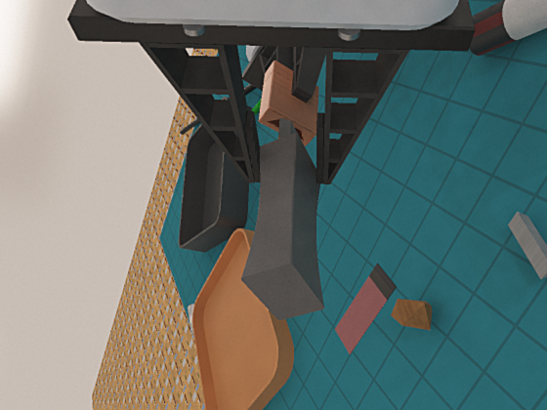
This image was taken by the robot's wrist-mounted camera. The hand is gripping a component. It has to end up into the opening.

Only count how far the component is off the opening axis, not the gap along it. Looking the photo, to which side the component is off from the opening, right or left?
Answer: Right
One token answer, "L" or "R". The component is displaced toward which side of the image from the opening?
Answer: R
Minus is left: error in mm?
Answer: 2.0 mm
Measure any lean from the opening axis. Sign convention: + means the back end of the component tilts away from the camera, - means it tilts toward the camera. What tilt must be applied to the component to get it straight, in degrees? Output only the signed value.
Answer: +12
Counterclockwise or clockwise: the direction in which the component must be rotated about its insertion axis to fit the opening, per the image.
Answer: counterclockwise
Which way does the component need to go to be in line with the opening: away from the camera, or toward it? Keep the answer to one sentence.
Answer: It needs to go away from the camera.
